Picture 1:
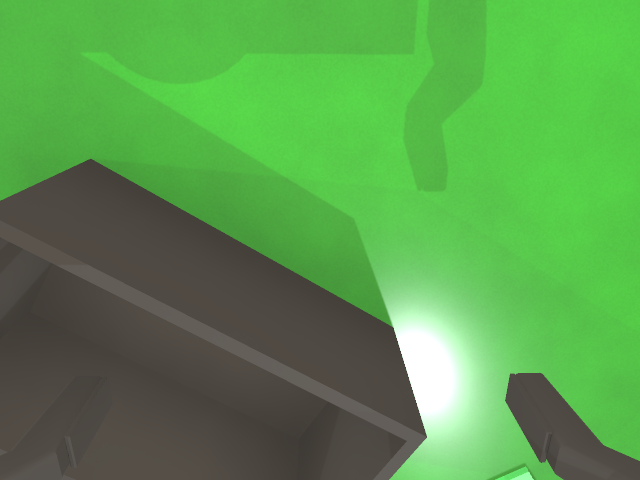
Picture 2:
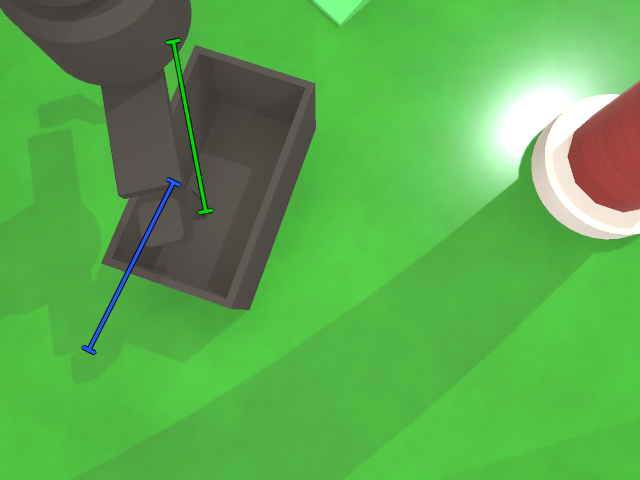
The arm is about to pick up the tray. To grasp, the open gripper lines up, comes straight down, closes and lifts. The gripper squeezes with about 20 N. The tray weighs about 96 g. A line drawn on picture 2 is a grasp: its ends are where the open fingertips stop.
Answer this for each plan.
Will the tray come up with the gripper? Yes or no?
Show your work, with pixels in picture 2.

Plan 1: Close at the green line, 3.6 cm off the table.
Open fingertips: (173, 41) and (205, 211)
Way in: clear.
The fingers overlap it by 2.2 cm from their tips.
Width at the pads: 2.0 cm
Once gripped, the pads press on it head-on.
Weight: about 96 g
Center of mass: (226, 188), 4.4 cm horizontally from the middle of where it's gripped
The pads can hold that.
Answer: Yes
